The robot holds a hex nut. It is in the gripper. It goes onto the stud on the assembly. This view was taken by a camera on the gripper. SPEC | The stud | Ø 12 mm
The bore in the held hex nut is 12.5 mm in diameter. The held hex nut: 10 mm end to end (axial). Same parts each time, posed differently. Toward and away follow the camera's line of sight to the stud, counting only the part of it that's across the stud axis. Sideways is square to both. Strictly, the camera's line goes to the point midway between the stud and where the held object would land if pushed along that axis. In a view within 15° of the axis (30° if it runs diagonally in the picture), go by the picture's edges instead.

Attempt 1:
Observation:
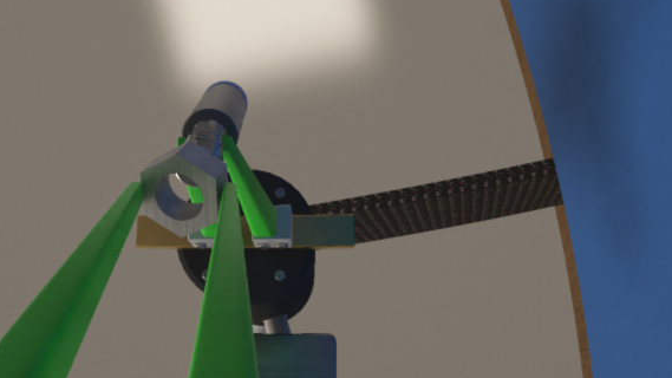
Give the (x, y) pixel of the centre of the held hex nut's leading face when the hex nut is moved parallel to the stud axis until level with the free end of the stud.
(195, 172)

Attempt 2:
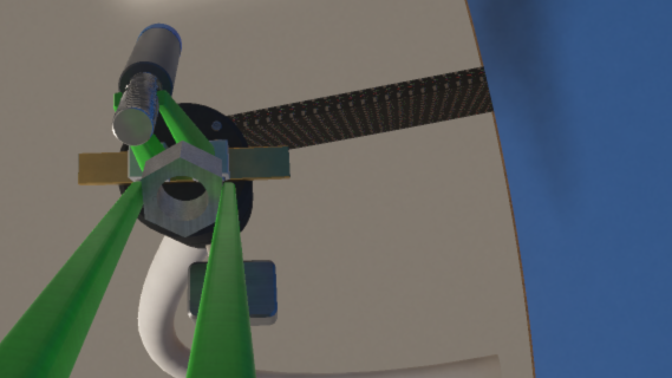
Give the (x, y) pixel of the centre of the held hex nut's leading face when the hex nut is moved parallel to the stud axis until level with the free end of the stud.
(187, 154)

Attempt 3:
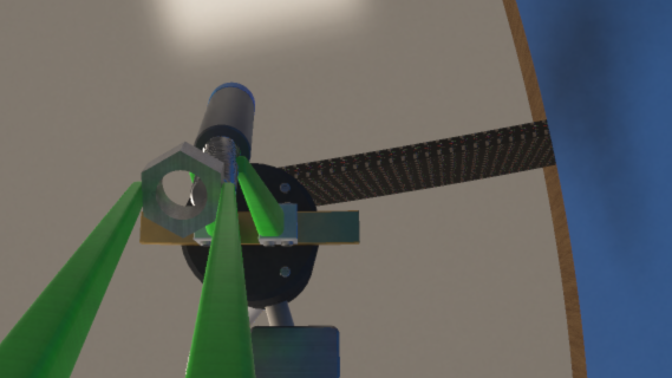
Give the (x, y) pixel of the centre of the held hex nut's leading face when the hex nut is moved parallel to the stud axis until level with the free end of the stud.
(187, 181)

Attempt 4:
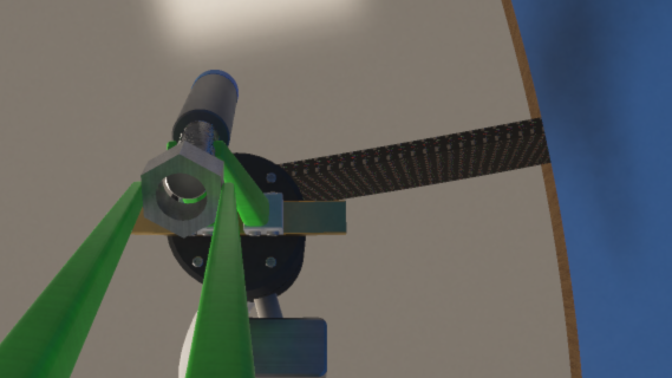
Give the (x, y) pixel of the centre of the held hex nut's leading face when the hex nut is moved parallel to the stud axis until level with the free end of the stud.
(187, 180)

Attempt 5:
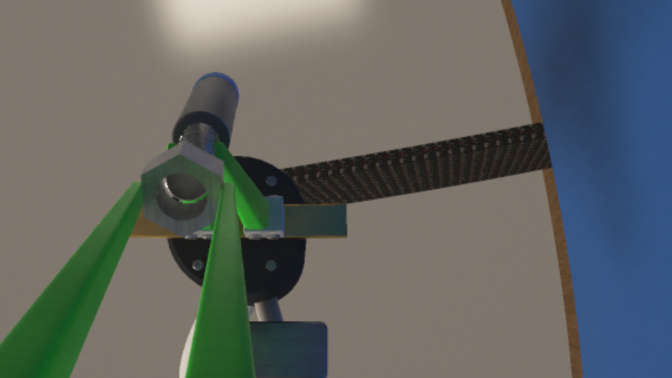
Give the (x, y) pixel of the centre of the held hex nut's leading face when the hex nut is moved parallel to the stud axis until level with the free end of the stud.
(186, 181)

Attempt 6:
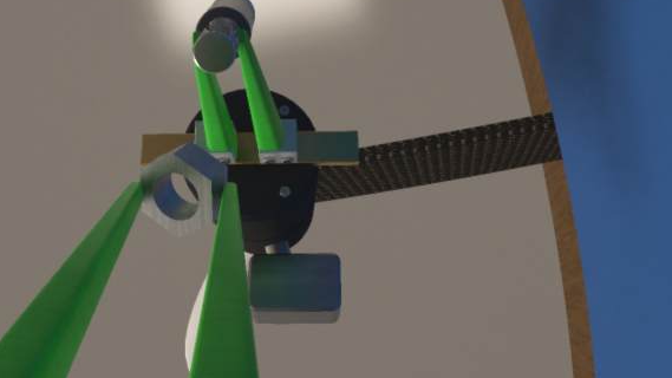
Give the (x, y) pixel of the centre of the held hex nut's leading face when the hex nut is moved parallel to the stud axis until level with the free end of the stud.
(200, 157)

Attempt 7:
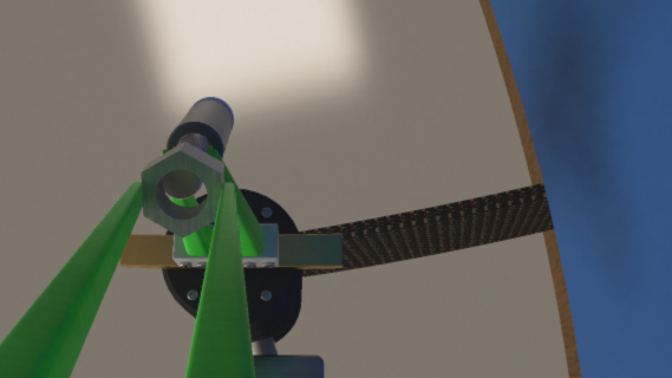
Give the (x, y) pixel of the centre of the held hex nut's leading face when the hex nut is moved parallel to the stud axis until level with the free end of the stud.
(187, 181)

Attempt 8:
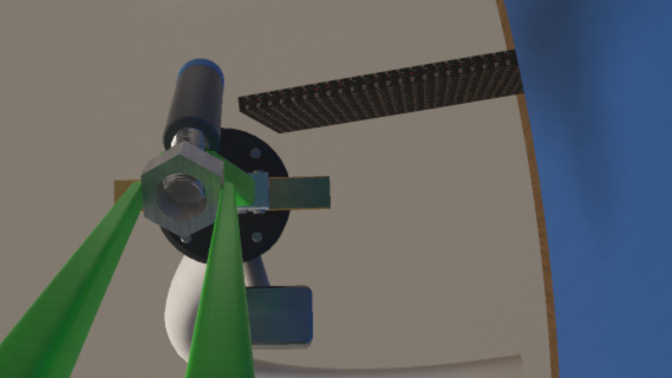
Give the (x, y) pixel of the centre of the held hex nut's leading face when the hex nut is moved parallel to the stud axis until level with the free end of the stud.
(187, 178)
